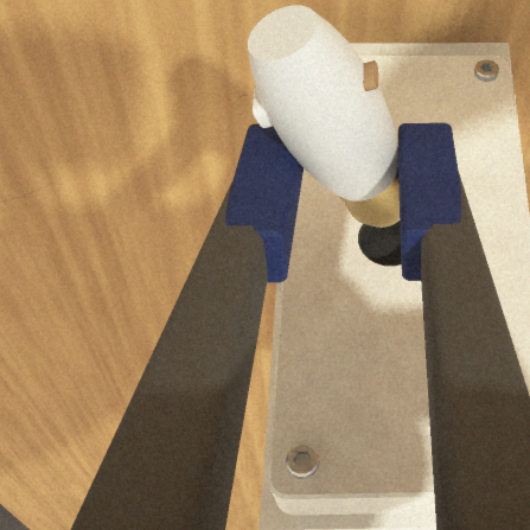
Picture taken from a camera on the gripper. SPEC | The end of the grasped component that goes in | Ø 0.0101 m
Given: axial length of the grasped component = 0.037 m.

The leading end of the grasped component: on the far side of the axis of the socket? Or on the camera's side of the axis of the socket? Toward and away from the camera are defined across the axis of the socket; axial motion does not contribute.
Camera's side

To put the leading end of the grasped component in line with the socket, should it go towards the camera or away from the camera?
Away

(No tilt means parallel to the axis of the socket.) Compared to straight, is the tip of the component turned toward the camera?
Yes

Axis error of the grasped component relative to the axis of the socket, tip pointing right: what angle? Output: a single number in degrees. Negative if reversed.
19

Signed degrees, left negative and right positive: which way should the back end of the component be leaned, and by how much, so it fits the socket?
+19°

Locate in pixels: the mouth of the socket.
[390, 237]

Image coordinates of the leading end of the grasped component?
[386, 207]

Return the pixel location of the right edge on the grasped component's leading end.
[408, 202]

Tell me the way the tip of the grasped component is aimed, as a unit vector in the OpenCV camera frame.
[0.31, 0.54, 0.78]

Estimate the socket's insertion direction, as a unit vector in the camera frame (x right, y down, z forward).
[-0.02, 0.53, 0.85]

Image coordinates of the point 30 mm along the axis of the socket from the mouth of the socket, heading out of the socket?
[390, 135]

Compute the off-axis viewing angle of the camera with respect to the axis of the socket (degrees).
31

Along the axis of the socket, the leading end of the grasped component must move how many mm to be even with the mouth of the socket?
23 mm

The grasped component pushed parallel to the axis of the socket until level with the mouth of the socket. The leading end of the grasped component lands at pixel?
[386, 279]

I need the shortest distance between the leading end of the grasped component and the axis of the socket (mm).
9
